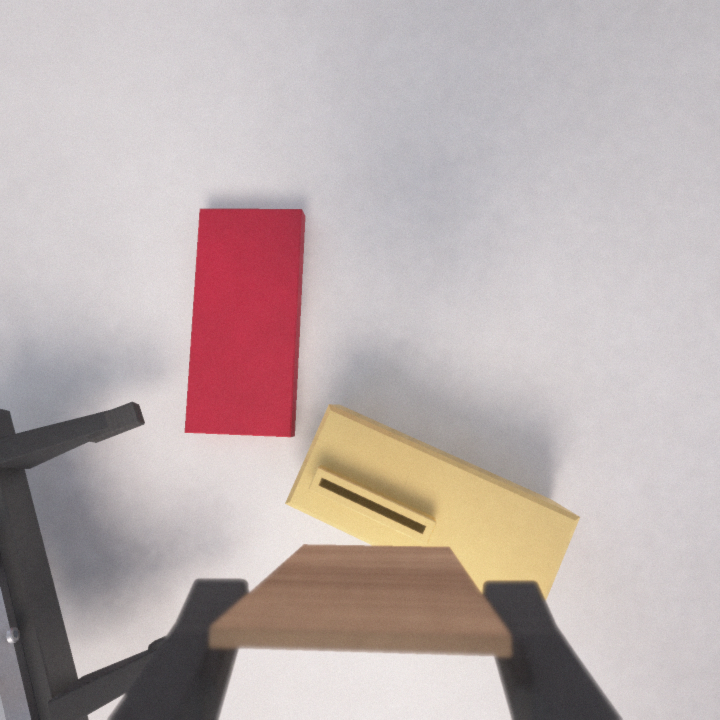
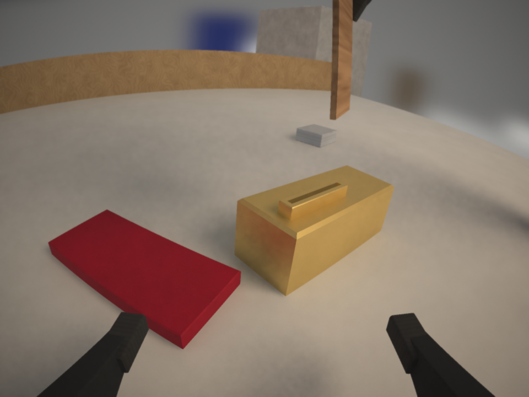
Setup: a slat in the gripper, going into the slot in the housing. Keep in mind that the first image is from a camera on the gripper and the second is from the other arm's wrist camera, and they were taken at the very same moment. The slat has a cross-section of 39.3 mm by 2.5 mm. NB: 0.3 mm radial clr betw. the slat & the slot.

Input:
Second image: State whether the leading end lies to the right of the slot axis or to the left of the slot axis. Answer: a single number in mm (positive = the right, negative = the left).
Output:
+4.7

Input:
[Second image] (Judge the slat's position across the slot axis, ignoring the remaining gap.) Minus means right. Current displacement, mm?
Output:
-4.7 mm

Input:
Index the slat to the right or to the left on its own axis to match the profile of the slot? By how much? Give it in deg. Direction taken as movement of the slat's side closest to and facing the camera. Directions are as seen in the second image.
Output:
left, 23.9 degrees

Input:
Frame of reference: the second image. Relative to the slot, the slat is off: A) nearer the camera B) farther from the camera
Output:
B

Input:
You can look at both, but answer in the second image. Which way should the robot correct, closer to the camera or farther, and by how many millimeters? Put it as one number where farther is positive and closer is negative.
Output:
-2.7 mm

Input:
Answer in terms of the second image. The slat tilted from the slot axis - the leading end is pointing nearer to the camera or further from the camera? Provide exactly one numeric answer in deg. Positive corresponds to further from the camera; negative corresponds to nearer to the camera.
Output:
-1.8

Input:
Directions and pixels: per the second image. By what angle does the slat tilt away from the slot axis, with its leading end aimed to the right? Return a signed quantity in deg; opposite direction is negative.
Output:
+6.2

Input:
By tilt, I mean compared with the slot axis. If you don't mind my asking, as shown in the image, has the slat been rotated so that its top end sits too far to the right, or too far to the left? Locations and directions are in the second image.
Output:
Its top end sits 6.2° too far to the left.
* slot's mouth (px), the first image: (371, 505)
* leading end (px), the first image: (375, 550)
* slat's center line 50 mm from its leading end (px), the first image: (366, 598)
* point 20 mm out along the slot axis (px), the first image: (368, 518)
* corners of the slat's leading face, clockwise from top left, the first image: (303, 544), (449, 546), (449, 556), (303, 553)
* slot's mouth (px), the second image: (316, 192)
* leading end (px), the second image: (340, 114)
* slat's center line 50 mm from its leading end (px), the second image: (343, 6)
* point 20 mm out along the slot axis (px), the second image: (323, 153)
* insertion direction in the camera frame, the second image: [-0.09, 0.88, 0.46]
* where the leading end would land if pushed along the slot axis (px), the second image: (326, 191)
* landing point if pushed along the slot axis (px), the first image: (381, 518)

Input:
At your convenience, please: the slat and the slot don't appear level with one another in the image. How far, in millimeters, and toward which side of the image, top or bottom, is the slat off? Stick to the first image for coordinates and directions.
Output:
Toward the bottom, 4.2 mm

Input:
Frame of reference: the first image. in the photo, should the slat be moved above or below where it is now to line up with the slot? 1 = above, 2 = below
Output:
1
